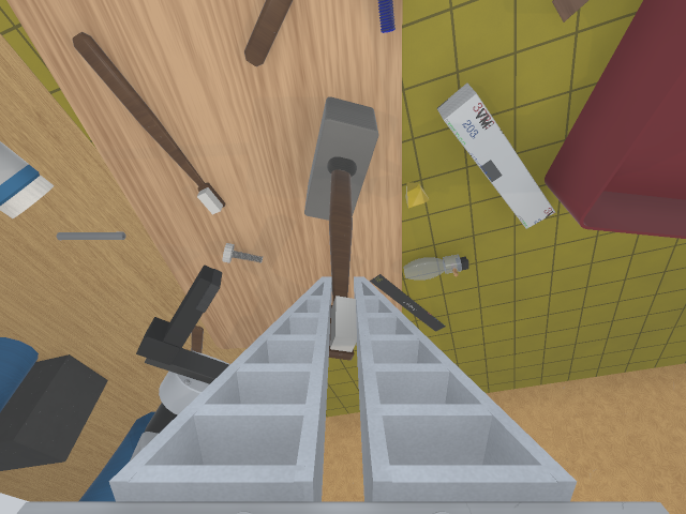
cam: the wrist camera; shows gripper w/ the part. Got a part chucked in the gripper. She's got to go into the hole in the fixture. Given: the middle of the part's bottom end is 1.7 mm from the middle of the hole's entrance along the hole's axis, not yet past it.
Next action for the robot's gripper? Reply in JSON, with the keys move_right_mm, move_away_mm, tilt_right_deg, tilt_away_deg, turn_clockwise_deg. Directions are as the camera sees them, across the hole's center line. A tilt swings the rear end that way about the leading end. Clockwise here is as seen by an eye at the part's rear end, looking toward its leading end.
{"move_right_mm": 0.6, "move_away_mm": -3.4, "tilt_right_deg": 0, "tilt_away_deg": 0, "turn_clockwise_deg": 0}

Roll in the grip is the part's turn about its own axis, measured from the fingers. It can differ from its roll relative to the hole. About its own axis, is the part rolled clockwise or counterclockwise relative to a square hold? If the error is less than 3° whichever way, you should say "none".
clockwise

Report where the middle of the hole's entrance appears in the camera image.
(342, 167)

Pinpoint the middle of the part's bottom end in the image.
(341, 172)

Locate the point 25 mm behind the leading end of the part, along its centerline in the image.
(341, 191)

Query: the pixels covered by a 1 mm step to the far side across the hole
1.3

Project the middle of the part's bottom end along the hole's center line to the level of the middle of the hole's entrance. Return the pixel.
(341, 171)

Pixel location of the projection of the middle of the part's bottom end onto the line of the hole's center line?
(342, 168)
